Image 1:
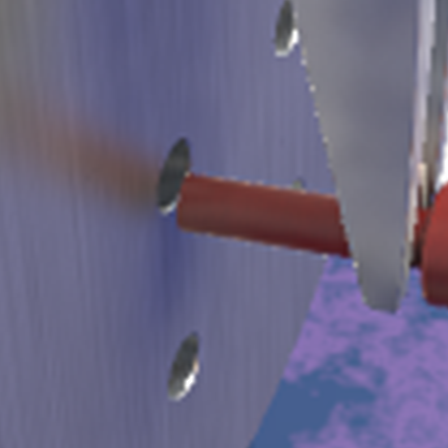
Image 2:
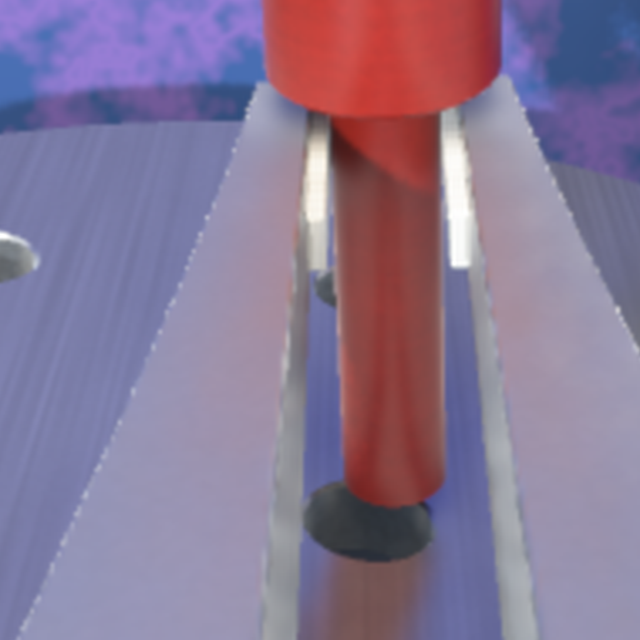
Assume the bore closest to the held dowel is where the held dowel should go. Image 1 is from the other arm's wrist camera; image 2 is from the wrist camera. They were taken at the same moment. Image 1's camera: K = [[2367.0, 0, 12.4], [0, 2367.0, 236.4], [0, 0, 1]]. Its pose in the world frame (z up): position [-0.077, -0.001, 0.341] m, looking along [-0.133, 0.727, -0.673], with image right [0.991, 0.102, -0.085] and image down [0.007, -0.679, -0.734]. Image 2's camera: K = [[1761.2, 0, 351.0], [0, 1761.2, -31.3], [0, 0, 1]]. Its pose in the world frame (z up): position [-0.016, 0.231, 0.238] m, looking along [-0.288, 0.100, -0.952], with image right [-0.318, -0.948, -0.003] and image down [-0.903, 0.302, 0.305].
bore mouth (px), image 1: (174, 175)
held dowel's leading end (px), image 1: (186, 202)
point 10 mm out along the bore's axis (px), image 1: (237, 194)
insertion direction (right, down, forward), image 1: [-0.87, -0.28, 0.41]
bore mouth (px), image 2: (369, 519)
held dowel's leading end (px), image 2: (394, 473)
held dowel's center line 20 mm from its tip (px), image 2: (388, 265)
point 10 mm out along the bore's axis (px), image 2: (380, 413)
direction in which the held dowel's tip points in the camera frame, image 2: [0.03, 0.93, 0.36]
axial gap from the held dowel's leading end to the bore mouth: 2.8 mm
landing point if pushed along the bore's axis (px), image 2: (391, 501)
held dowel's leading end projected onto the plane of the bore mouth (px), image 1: (169, 197)
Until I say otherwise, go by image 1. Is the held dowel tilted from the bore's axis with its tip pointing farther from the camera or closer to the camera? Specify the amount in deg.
2.4 degrees closer
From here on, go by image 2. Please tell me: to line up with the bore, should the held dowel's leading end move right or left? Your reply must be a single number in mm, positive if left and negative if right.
1.7
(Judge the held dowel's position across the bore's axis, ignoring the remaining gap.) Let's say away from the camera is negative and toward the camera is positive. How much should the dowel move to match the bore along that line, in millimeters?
+2.8 mm
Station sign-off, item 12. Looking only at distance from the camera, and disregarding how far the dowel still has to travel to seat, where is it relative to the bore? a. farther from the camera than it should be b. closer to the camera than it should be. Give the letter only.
a
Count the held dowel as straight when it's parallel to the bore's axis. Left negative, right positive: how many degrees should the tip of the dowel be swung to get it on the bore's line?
-6.7°
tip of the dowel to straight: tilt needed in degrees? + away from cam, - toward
-4.2°
